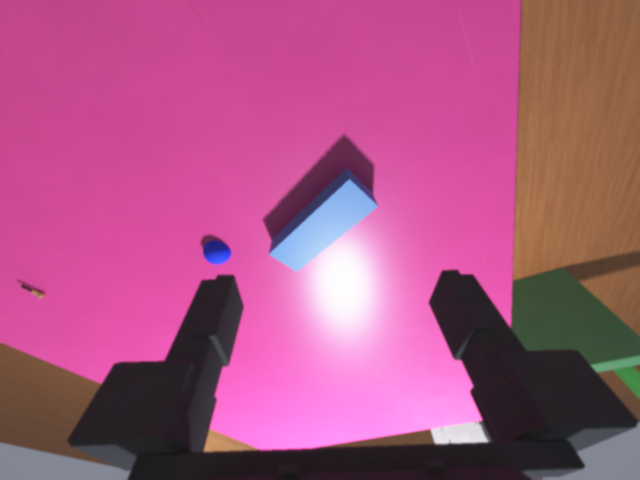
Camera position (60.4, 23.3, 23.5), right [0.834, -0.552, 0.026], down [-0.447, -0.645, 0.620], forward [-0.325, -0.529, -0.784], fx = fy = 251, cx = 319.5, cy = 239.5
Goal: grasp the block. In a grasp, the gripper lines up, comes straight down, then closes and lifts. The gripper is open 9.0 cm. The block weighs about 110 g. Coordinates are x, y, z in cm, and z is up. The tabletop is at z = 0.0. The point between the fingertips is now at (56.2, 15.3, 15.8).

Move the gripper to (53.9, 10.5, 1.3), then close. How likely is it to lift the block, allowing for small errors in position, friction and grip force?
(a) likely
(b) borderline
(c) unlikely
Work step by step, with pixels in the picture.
Open fingertips: (287, 216) and (372, 214)
Their height above the table: 1.3 cm
Way in: clear.
The fingers overlap it by 1.2 cm from their tips.
Width at the pads: 6.7 cm
Once gripped, the pads press on it about 10° from head-on.
Weight: about 110 g
Center of mass: (319, 225), 1.7 cm horizontally from the middle of where it's gripped
The pads can hold that.
Answer: a
